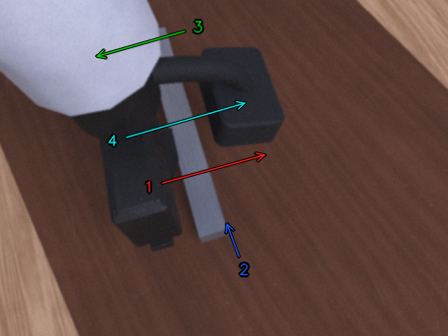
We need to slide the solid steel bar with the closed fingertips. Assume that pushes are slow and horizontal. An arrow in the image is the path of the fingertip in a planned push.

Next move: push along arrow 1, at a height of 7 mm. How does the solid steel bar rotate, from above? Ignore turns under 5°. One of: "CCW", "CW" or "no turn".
CCW
